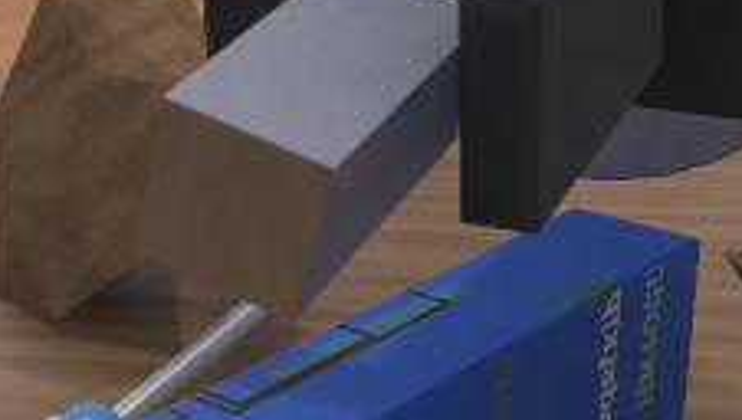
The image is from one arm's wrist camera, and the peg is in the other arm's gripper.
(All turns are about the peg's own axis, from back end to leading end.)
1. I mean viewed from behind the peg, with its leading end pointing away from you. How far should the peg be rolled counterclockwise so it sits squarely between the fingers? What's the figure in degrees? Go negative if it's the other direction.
-16.0
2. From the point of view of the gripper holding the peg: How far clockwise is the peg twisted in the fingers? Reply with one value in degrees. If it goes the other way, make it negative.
-16.0
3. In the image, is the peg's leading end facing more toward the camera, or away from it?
Toward
